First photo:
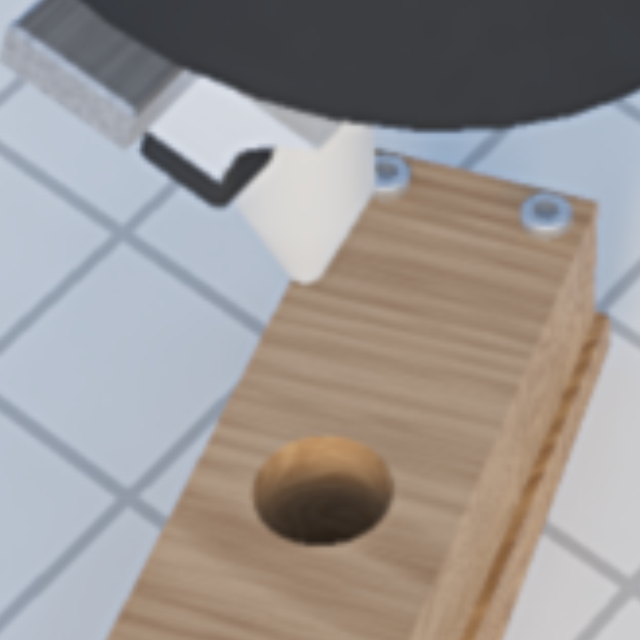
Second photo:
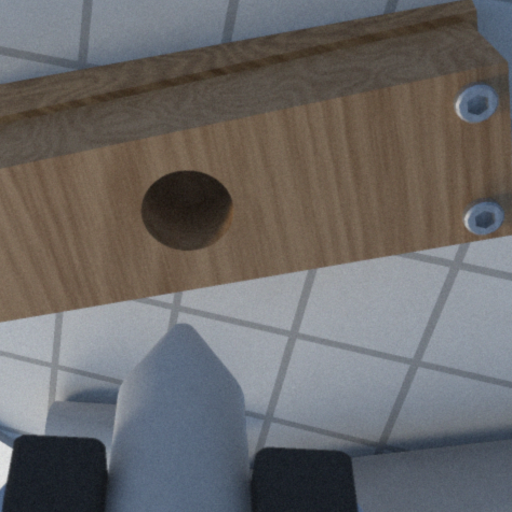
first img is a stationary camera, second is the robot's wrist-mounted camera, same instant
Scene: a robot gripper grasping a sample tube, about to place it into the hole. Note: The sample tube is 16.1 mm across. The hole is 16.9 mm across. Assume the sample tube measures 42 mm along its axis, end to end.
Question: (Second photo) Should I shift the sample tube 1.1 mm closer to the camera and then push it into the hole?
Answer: No. That move goes the wrong way. Shift the sample tube 1.1 mm farther from the camera. Then slide it straight in.

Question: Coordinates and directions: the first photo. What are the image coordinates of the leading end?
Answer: (305, 269)

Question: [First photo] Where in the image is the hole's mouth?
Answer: (323, 490)

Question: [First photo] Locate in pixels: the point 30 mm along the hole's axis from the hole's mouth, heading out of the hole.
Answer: (316, 321)

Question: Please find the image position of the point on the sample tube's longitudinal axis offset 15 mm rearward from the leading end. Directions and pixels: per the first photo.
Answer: (301, 175)

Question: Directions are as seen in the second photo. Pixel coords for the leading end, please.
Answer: (182, 334)

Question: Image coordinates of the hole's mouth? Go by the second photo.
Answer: (187, 211)

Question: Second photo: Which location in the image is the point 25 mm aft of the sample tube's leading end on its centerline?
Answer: (179, 465)

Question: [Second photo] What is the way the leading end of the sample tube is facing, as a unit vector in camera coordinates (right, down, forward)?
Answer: [0.08, -0.49, 0.87]

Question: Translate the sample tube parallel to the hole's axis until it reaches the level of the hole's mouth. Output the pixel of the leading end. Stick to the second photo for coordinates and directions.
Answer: (185, 206)

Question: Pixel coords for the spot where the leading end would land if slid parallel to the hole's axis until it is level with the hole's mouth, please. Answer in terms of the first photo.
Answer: (314, 488)
